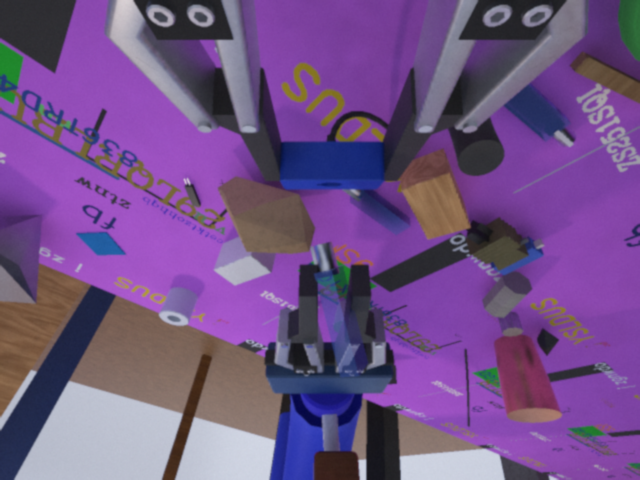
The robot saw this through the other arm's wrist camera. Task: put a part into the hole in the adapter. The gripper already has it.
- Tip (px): [322, 243]
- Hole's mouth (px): [331, 184]
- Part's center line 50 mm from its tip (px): [347, 342]
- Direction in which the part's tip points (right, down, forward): [-0.25, -0.97, 0.02]
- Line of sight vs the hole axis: 79°
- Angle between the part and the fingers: 57°
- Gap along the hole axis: 29 mm
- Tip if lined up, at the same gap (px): [331, 243]
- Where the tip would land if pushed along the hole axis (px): [322, 185]
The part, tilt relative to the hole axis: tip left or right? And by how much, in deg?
Left, 14°
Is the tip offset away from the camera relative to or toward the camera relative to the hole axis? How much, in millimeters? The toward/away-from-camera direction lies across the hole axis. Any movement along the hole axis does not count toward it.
Can't tell exactly from this view: somewhere between 4 mm toward and 7 mm away. A closer look or another angle would help.
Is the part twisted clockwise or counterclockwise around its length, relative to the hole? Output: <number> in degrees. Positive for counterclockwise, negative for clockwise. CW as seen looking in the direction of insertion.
26
